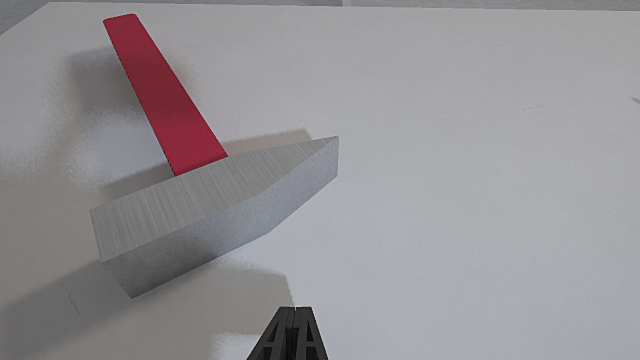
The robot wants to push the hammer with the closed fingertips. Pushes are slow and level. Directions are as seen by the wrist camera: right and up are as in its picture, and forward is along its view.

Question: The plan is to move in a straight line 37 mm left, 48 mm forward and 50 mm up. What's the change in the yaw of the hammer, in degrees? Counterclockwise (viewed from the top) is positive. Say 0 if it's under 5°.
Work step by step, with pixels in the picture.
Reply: The push goes from [295, 327] to [231, 195].
In the picture, it goes mostly up.
The center of mass is at [206, 191].
The push's line passes right of the center of mass.
Pushing up, right of the center of mass, turns it counterclockwise.
Answer: 9
